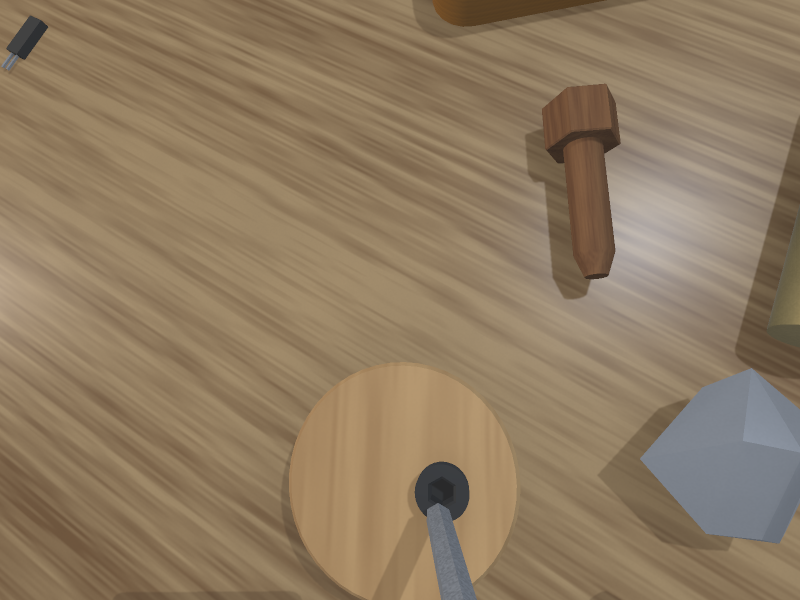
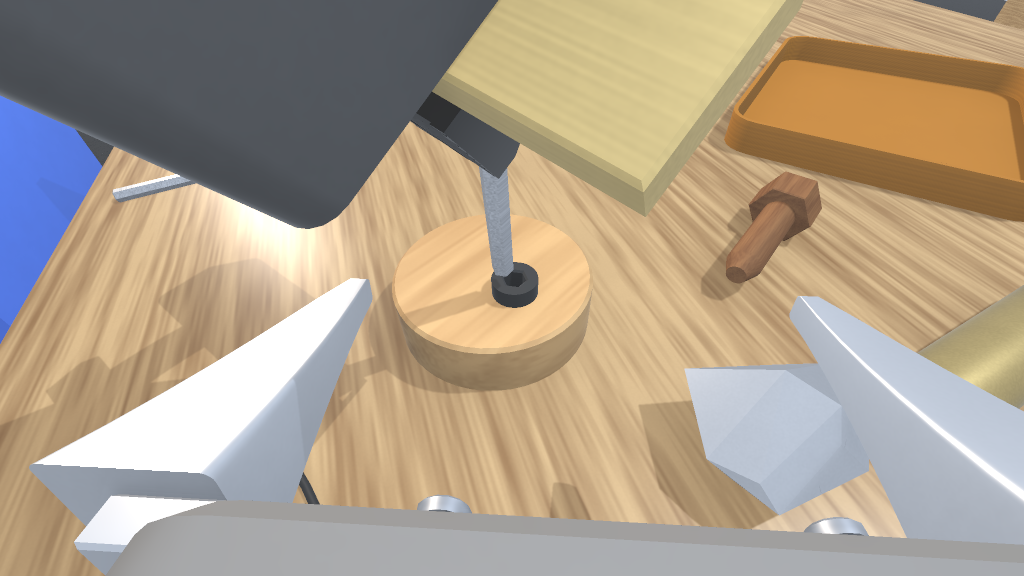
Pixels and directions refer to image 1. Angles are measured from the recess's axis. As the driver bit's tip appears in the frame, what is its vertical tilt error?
Tip tilted up

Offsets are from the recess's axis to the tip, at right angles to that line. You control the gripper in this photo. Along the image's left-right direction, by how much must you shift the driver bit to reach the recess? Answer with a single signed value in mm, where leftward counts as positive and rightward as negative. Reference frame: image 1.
-1.1 mm

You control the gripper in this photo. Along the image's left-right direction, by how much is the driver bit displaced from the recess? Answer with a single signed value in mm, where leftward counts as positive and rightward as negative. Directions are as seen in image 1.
+1.1 mm

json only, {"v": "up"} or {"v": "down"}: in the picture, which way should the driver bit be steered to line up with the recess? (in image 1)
{"v": "up"}

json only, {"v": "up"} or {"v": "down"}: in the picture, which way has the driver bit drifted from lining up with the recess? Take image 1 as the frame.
{"v": "down"}

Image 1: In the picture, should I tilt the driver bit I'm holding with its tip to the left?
No

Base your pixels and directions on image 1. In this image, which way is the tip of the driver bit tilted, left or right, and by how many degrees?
Left, 9 degrees
